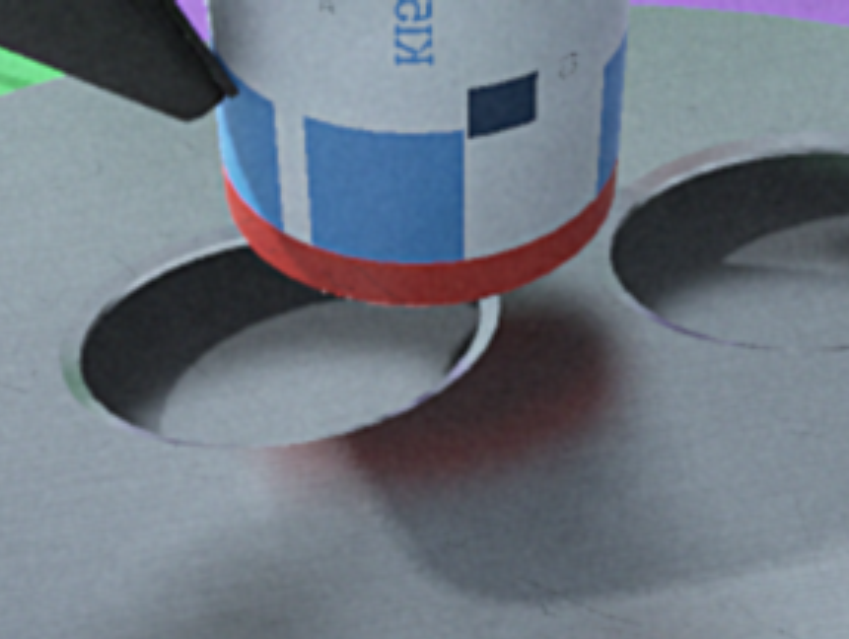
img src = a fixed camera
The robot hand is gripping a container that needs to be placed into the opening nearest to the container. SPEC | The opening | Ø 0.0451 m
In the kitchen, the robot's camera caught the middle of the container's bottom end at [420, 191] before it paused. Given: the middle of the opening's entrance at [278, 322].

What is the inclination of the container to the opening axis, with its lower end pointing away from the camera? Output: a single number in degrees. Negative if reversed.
11

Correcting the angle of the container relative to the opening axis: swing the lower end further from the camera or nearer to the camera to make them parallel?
nearer

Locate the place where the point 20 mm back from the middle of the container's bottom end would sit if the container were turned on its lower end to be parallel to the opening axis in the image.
[401, 16]

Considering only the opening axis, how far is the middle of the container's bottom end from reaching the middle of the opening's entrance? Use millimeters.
10 mm

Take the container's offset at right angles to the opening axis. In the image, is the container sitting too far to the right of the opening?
Yes

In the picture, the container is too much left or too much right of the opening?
Too much right

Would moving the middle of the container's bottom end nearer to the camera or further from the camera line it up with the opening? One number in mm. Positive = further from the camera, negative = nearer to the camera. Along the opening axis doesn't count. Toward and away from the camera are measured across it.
-6

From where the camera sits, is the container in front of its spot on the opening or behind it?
behind

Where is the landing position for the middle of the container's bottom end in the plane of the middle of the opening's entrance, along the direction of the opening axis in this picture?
[429, 272]

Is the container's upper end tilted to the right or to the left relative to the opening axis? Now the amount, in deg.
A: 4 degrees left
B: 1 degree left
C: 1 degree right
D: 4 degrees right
D

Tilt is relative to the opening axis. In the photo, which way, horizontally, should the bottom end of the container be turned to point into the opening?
Right

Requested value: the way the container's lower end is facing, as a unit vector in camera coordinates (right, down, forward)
[0.03, 0.62, 0.78]
